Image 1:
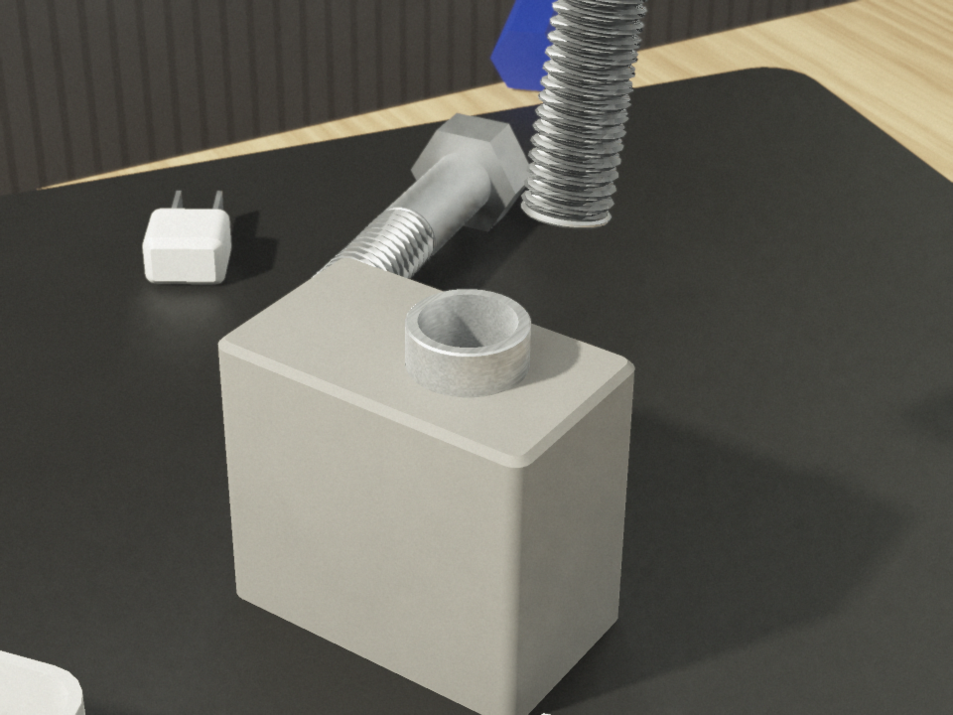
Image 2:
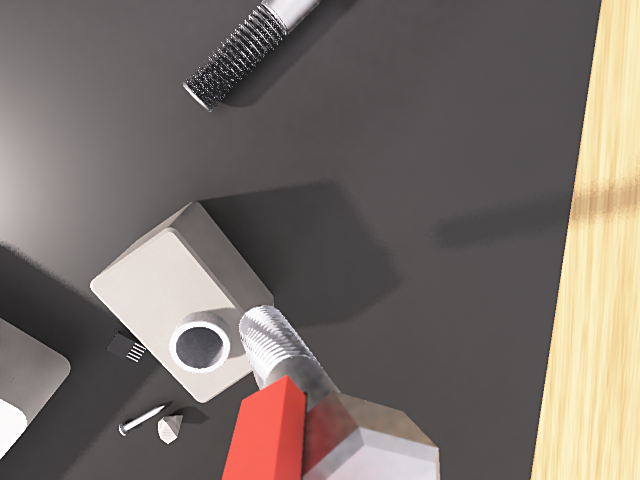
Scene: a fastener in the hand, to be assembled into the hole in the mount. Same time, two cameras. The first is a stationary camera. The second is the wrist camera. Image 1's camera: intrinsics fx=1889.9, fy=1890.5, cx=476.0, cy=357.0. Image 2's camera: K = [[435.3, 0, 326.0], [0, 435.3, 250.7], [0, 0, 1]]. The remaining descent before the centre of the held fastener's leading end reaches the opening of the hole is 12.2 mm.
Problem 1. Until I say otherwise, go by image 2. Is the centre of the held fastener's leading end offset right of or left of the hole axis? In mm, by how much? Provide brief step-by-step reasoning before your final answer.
Tip at (261, 326), hole at (199, 347)
Gap along the axis ≈ 12.2 mm
Pushed straight in, it lands at (262, 314)
Its miss has a component of 55.9 px right
Scale that way ≈ 2.28 px/mm
Offset = 55.9 / 2.28 = 24.5 mm
Final answer: right, 24.5 mm
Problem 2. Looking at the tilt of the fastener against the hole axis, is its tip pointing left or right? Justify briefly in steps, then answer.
Tip at (261, 326)
50 mm back along its center line: (289, 377)
If it were straight, that would be at (260, 397)
The difference has a component of 25.2 px right
At about 3.2 px/mm, that's 25.2 / 3.2 = 7.9 mm
Its tail end leans asin(7.9 / 50) = 9° that way, so its tip points left
Final answer: left
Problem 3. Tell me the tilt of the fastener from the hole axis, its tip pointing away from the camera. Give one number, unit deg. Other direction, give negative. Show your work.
Tip at (261, 326)
50 mm back along its center line: (289, 377)
If it were straight, that would be at (260, 397)
The difference has a component of 21.9 px towards the camera
At about 2.85 px/mm, that's 21.9 / 2.85 = 7.7 mm
Its tail end leans asin(7.7 / 50) = 9° that way, so its tip points away from the camera
Final answer: 9
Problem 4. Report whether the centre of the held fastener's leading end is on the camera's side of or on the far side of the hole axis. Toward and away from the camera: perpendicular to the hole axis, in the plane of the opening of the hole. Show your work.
Image 2: tip at (261, 326), hole at (199, 347)
Image 1: tip at (565, 214), hole at (468, 320)
Let g be the gap along the axis, d the offset away from image 2's camera, and s the offset to the right in image 2
s ≈ 24.5 mm
In image 2 it looks -14.0 mm out along the axis: 0.49 g + 0.87 d - 0.11 s = -14.0
In image 1 it looks 23.0 mm out along the axis: 0.85 g - 0.52 d + 0.09 s = 23.0
Solving: g = 12.3 mm, d = -19.9 mm
Final answer: camera's side
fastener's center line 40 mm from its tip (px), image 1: (595, 32)
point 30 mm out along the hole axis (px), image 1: (469, 192)
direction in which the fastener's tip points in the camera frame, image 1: [-0.14, 0.91, 0.38]
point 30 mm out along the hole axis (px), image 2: (188, 386)
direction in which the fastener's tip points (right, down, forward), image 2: [-0.31, -0.15, 0.94]
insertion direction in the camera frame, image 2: [-0.13, -0.28, 0.95]
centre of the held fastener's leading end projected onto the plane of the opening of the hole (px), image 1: (563, 263)
